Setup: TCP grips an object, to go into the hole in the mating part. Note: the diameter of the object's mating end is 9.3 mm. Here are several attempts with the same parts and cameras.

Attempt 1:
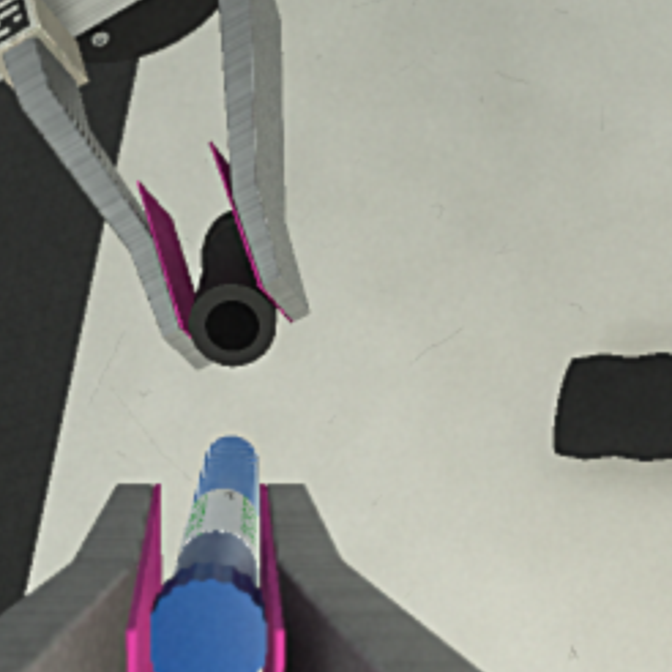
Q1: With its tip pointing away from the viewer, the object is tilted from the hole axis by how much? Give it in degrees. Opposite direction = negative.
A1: 17
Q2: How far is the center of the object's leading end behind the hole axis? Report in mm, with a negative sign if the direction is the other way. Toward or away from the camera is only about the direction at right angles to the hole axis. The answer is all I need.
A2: 3.8
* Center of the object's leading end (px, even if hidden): (231, 461)

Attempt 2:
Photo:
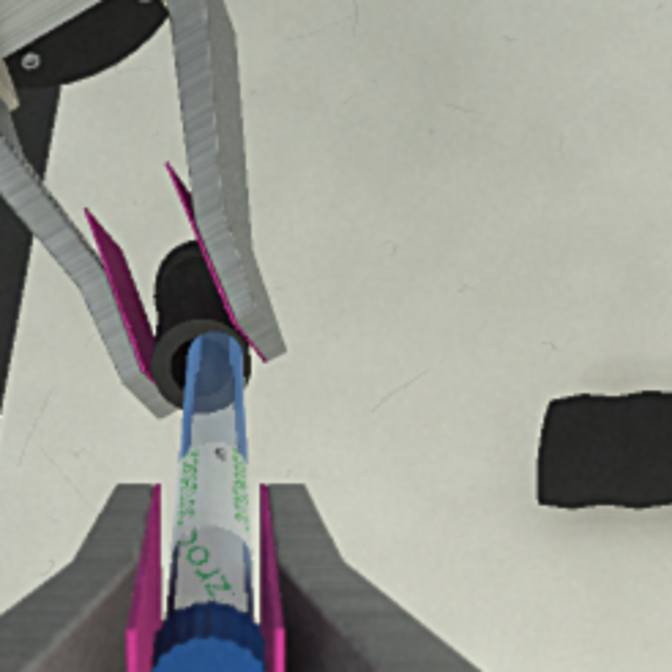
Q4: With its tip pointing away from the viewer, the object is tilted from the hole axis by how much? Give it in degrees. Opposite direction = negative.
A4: 1
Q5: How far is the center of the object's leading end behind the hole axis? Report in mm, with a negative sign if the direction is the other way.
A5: -8.2
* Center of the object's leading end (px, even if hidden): (215, 356)

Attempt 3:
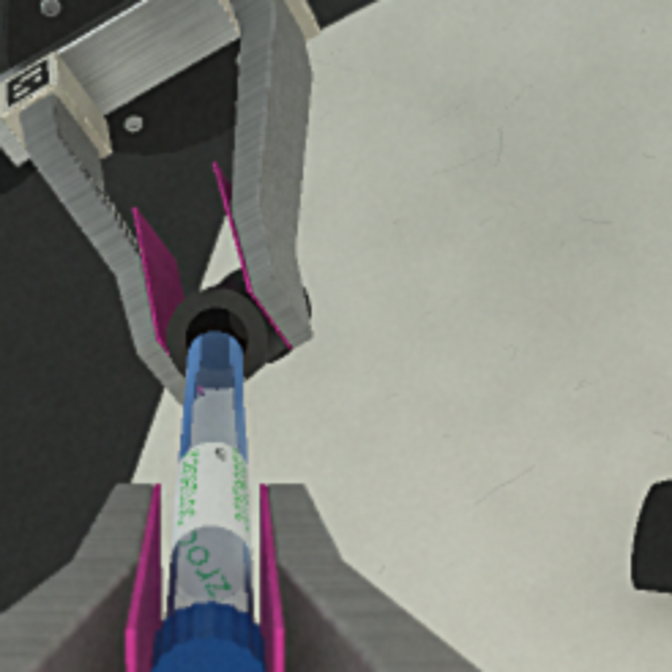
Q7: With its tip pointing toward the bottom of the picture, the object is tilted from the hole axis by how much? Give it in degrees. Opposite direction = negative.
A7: -11
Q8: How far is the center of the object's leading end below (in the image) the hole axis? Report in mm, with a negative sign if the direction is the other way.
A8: 1.4
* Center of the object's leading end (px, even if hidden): (215, 356)

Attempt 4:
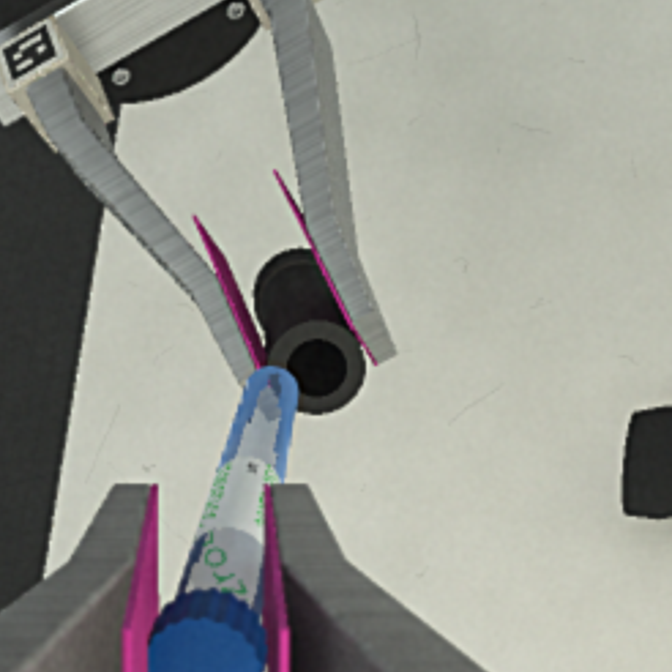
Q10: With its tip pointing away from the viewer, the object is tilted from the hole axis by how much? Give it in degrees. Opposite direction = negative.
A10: 4
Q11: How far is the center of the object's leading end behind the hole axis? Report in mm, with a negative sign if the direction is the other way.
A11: -4.5
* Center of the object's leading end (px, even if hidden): (271, 391)

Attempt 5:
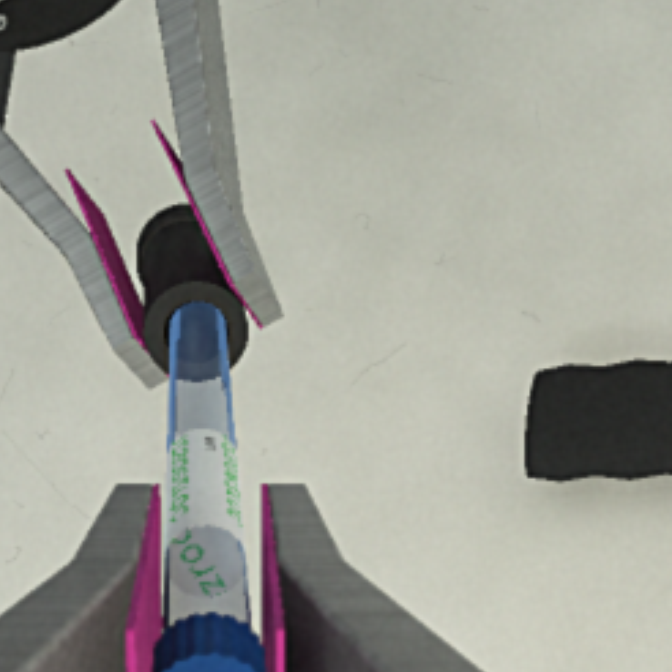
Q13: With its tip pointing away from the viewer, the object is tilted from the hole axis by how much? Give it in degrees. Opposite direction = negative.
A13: -3
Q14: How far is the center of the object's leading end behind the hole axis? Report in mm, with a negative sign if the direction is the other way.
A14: -3.9
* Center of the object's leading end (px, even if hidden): (197, 325)
